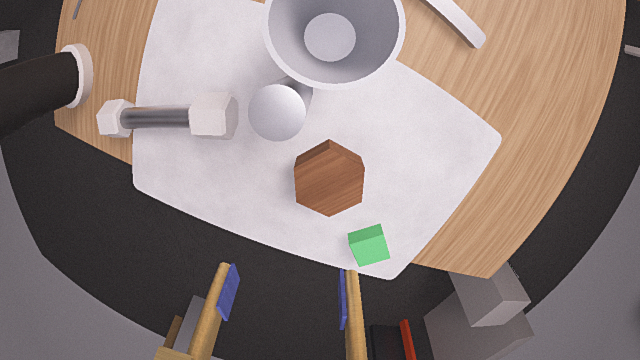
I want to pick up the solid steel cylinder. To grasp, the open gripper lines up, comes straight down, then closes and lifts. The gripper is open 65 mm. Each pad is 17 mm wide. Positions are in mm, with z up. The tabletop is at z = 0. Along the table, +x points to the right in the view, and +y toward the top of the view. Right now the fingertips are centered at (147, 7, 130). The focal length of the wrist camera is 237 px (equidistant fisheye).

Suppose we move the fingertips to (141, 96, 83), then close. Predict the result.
It's held firmly, and lifts cleanly.

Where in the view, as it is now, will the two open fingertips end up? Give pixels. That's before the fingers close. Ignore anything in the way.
(227, 114) and (331, 112)

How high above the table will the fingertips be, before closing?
83 mm

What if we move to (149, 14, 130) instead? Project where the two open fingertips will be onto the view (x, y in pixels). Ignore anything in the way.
(238, 265) and (343, 270)

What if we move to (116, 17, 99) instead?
(208, 226) and (293, 232)

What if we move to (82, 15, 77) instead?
(185, 209) and (254, 214)

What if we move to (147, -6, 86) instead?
(255, 239) and (335, 243)
